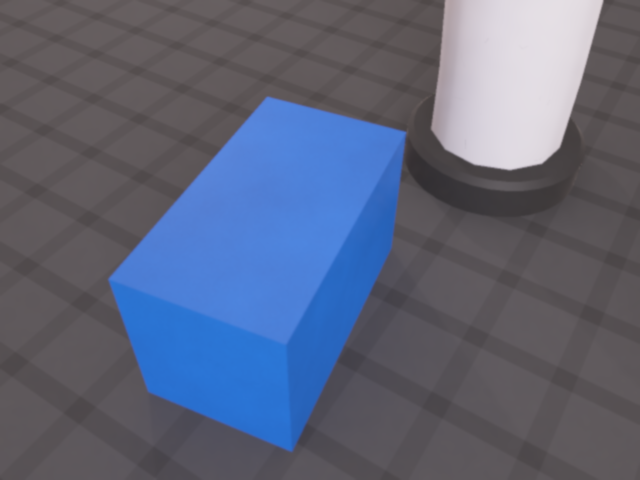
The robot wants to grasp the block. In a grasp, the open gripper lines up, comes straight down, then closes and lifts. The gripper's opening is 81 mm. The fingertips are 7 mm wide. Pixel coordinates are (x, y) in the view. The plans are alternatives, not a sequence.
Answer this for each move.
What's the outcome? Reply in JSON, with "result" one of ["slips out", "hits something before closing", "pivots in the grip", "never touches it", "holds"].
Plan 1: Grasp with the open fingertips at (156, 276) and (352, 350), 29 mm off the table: {"result": "holds"}
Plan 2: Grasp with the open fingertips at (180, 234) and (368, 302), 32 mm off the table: {"result": "holds"}
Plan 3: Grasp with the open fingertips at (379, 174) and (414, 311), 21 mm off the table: {"result": "slips out"}
